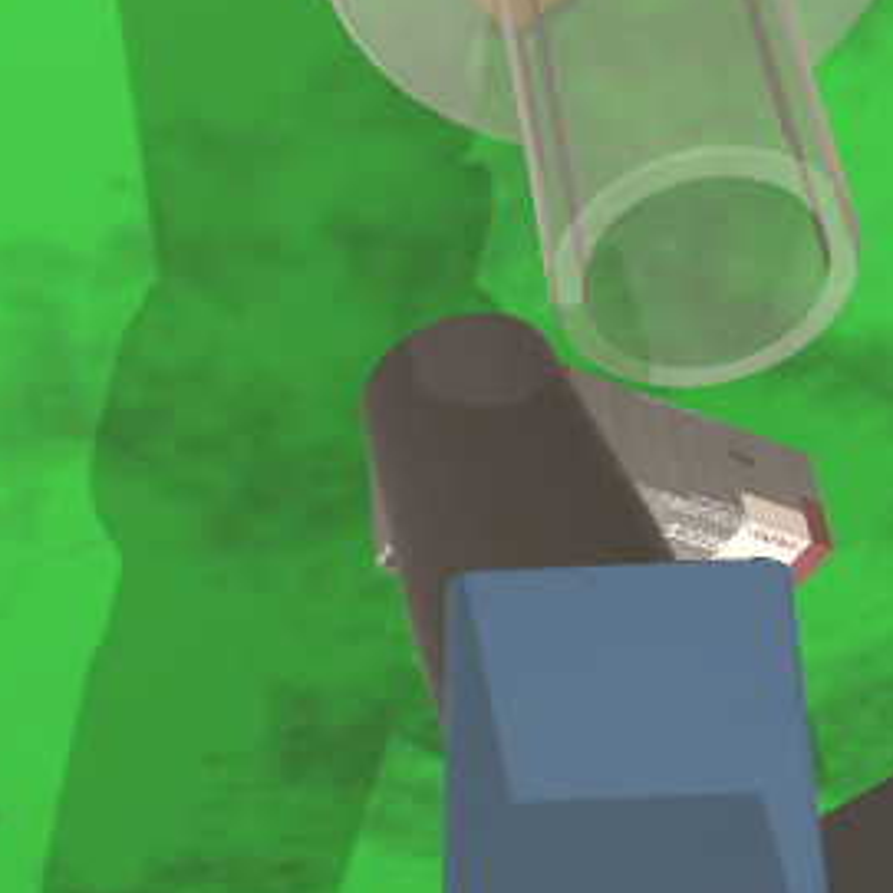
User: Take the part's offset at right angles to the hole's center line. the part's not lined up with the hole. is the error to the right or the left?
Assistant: to the left
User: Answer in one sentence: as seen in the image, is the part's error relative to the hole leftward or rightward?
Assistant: Its error is leftward.
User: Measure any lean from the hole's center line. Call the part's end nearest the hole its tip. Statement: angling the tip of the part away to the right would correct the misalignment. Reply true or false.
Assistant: true
